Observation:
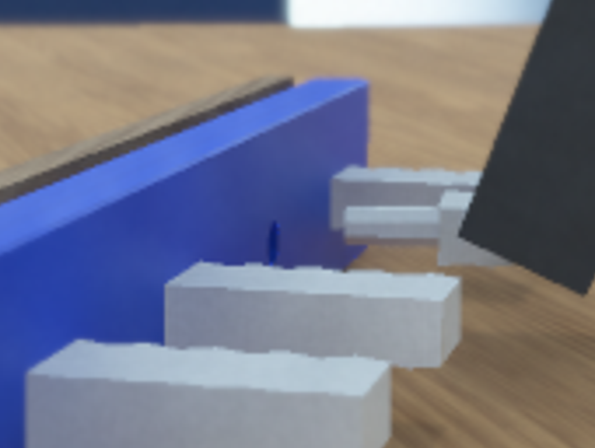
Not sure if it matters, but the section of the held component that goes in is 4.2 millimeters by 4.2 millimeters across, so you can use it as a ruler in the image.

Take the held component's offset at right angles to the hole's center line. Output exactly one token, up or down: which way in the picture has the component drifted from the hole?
up
